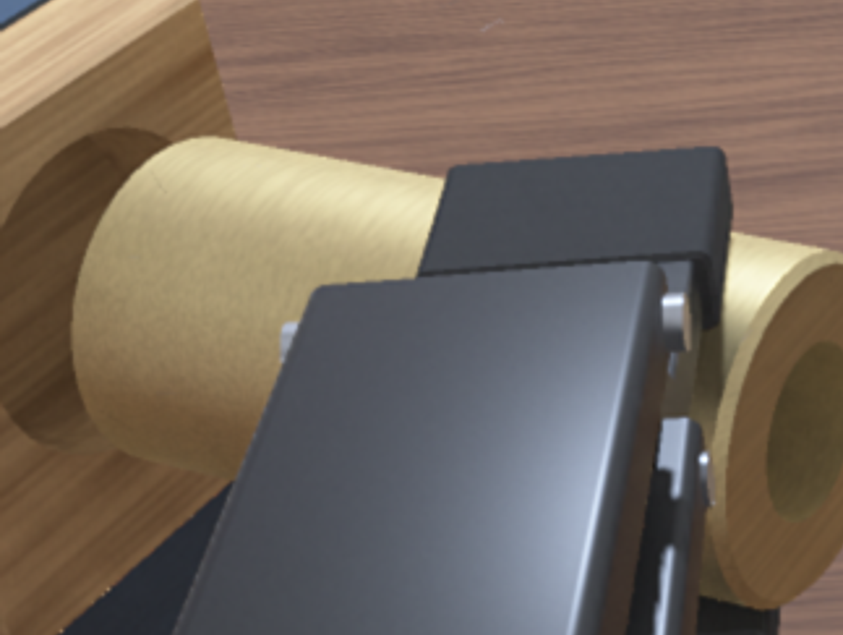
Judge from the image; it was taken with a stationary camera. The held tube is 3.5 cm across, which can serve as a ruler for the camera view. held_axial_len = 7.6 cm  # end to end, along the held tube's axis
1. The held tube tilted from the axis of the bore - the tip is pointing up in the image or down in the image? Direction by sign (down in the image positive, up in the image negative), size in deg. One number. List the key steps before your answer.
Tip at [189, 298]
50 mm back along its center line: [586, 383]
If it were straight, that would be at [580, 373]
The difference has a component of 9.3 px down in the image
At about 10.11 px/mm, that's 9.3 / 10.11 = 0.9 mm
Its back end leans asin(0.9 / 50) = 1° that way, so its tip points up in the image
=> -1
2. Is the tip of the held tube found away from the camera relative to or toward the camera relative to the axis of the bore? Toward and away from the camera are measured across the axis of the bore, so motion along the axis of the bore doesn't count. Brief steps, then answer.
Tip at [189, 298], bore at [109, 291]
Gap along the axis ≈ 10.0 mm
Pushed straight in, it lands at [118, 285]
Its miss has a component of 7.5 px away from the camera
Scale that way ≈ 6.5 px/mm
Offset = 7.5 / 6.5 = 1.2 mm
=> away
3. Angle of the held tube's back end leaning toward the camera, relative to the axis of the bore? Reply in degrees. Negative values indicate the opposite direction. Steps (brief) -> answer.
Tip at [189, 298]
50 mm back along its center line: [586, 383]
If it were straight, that would be at [580, 373]
The difference has a component of 8.5 px away from the camera
At about 5.46 px/mm, that's 8.5 / 5.46 = 1.6 mm
Its back end leans asin(1.6 / 50) = 2° that way, so its tip points toward the camera
=> -2
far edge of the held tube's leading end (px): [289, 317]
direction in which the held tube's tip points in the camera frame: [-0.91, -0.15, 0.38]
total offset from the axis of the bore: 1.4 mm
